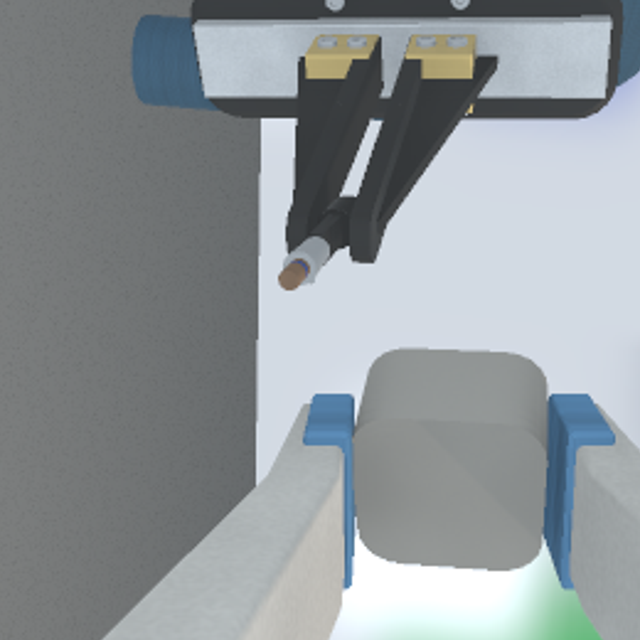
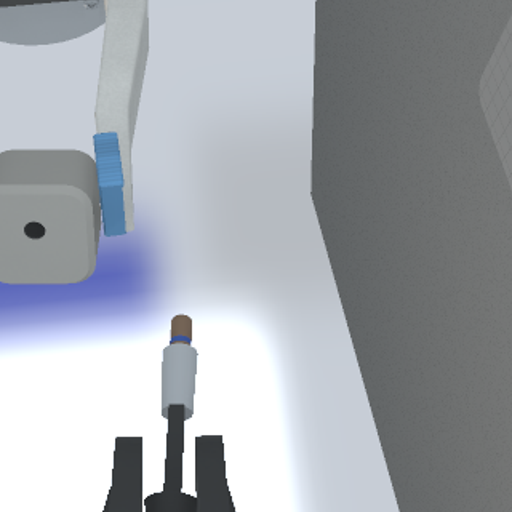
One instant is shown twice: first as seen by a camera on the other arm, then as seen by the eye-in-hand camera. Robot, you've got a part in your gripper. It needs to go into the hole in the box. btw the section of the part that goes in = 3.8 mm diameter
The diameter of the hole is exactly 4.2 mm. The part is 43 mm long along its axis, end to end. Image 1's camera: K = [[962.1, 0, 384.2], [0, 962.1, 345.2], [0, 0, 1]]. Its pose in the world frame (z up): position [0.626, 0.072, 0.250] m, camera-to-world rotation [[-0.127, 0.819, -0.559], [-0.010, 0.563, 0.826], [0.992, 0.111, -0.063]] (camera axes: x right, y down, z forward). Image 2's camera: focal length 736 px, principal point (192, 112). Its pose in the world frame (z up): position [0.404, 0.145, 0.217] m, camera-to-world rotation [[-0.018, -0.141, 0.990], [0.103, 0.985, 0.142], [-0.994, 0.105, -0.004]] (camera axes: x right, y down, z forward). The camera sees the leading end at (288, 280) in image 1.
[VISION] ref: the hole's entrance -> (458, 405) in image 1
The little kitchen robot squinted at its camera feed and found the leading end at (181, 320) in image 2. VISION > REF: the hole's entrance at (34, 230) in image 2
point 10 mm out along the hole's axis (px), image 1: (463, 362)
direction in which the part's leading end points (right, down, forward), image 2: [0.04, -0.65, 0.76]
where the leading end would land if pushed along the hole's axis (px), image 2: (179, 224)
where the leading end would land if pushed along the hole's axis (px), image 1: (244, 386)
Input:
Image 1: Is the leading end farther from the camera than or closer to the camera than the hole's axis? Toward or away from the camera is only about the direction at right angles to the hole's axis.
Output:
farther
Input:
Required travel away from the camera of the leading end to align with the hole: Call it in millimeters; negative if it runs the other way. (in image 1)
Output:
-7
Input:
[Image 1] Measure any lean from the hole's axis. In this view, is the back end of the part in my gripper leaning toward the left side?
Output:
No
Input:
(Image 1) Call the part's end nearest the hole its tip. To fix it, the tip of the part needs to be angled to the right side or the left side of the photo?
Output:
It needs to be angled to the right side.
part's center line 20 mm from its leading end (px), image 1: (320, 246)
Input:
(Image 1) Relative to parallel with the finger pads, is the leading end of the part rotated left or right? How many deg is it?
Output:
3.5° left
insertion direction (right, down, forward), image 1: [-0.14, 0.59, -0.80]
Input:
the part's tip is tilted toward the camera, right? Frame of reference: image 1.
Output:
yes
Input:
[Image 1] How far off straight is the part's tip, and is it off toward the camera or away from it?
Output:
11.5°, toward the camera
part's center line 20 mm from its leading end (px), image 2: (176, 429)
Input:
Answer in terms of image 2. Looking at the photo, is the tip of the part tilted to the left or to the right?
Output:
To the right.
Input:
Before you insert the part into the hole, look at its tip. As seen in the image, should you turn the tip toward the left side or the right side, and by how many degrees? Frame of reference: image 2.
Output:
The left side, 1.7 degrees
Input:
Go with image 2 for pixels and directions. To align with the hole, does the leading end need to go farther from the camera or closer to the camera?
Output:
farther
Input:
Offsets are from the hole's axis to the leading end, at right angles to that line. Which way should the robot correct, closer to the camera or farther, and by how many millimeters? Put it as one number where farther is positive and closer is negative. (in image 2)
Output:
+6 mm
